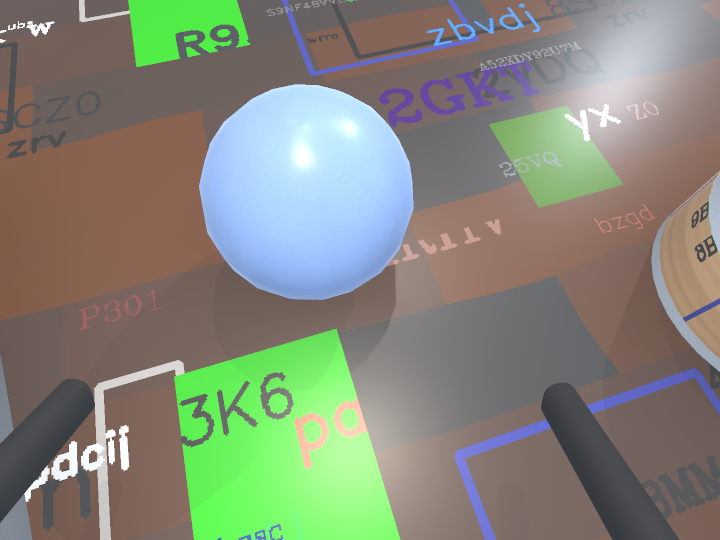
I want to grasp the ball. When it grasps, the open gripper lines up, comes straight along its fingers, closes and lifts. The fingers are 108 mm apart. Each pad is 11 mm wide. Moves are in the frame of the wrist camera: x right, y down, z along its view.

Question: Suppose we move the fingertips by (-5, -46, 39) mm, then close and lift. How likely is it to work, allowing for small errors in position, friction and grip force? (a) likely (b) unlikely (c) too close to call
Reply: a
